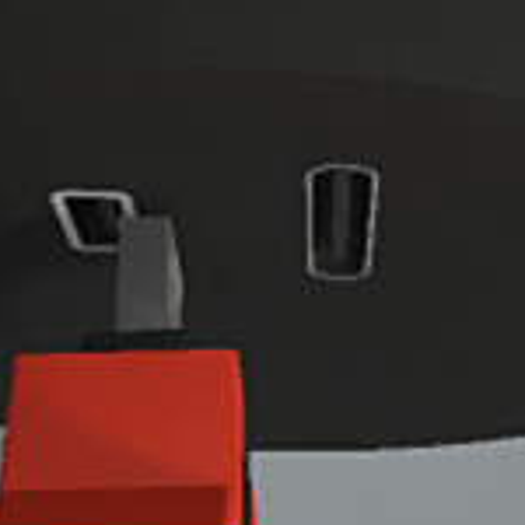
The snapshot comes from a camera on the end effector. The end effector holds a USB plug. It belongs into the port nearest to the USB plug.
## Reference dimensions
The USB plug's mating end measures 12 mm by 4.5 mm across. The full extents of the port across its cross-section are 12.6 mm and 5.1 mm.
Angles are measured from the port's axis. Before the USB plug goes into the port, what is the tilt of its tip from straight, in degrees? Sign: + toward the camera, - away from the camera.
-10°

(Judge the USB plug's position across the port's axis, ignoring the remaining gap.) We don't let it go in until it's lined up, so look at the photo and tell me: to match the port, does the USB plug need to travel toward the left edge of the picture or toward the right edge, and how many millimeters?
Toward the left edge, 5 mm
